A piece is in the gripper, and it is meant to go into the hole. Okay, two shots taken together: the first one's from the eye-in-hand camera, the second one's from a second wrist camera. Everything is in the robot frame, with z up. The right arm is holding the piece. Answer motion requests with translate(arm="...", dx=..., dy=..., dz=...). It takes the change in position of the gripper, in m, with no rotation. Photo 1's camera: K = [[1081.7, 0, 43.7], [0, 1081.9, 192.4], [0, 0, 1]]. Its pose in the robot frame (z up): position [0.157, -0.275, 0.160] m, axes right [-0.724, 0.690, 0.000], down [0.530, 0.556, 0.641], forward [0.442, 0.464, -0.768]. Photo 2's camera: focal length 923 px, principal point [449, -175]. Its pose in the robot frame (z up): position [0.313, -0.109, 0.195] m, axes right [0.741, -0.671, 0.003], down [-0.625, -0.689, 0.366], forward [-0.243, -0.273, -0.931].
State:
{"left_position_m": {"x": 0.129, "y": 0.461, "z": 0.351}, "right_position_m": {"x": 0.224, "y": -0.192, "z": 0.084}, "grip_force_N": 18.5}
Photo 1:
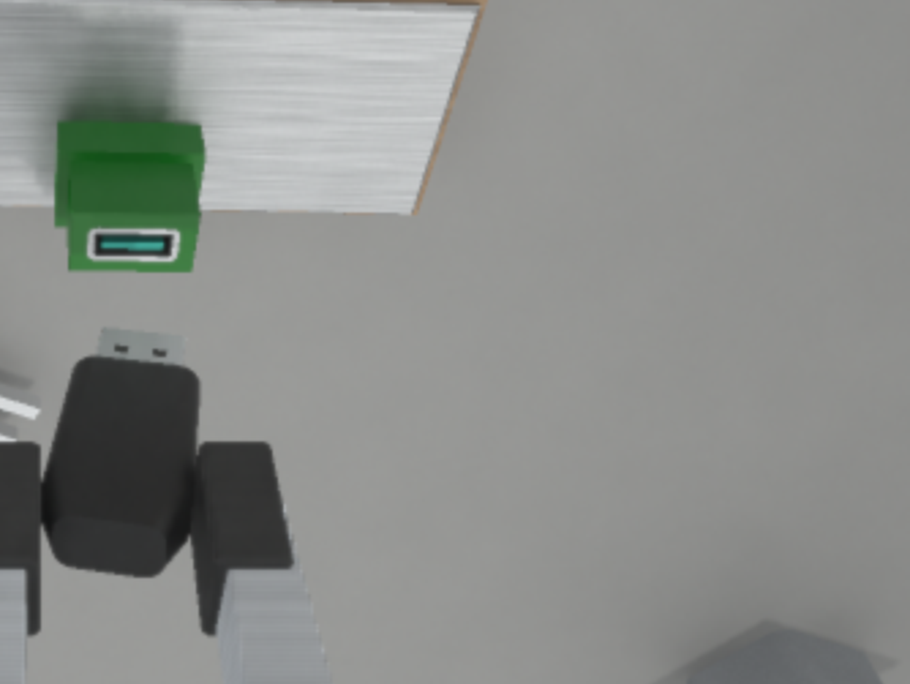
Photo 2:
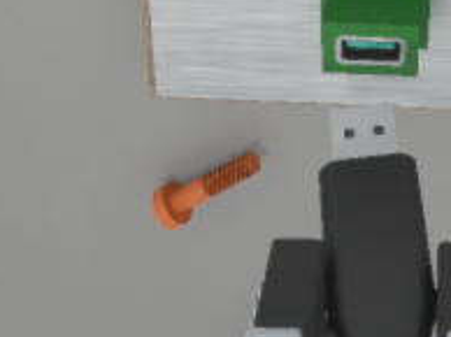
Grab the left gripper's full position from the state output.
{"x": 0.129, "y": 0.461, "z": 0.351}
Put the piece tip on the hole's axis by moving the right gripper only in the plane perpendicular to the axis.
translate(arm="right", dx=0.000, dy=-0.001, dz=0.000)
